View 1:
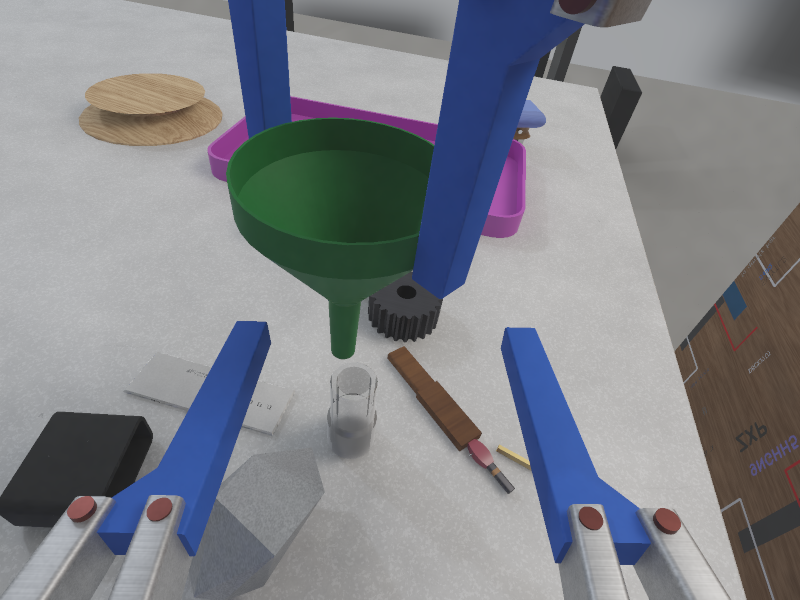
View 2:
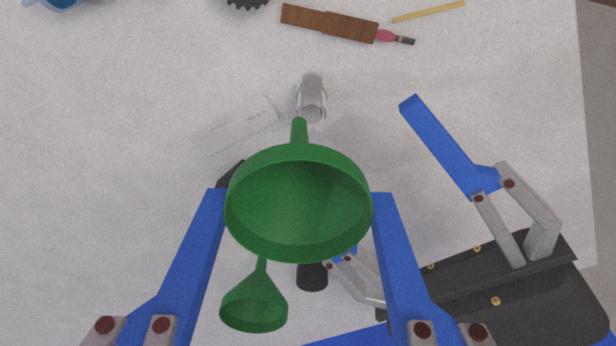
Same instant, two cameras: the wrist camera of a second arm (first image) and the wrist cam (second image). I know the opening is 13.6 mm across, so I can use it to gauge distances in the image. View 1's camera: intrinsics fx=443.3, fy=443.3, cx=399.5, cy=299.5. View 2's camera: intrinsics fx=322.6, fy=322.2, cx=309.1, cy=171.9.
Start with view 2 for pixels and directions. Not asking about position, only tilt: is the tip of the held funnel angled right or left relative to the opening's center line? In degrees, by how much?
2.0 degrees left
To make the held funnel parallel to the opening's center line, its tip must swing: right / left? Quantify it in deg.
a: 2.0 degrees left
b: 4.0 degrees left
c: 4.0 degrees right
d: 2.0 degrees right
d
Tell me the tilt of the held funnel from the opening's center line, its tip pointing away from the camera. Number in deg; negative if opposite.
-1.2
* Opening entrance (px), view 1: x=354, y=380
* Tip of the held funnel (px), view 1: x=343, y=349
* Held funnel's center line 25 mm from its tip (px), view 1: x=344, y=304
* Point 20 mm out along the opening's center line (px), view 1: x=356, y=347
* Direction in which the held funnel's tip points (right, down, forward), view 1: [-0.11, 0.69, 0.72]
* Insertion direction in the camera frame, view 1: [-0.10, 0.71, 0.69]
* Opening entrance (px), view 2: x=311, y=114
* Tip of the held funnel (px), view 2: x=299, y=123
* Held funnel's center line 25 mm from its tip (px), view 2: x=299, y=147
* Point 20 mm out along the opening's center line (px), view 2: x=311, y=130
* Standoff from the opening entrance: 12.0 mm
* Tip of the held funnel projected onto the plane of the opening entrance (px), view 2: x=299, y=113
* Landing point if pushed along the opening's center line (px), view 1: x=342, y=369
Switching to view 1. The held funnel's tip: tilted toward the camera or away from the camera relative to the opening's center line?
Away
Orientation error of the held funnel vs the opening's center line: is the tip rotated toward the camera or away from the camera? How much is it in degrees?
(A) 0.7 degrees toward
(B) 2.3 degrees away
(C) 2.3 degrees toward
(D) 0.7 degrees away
B
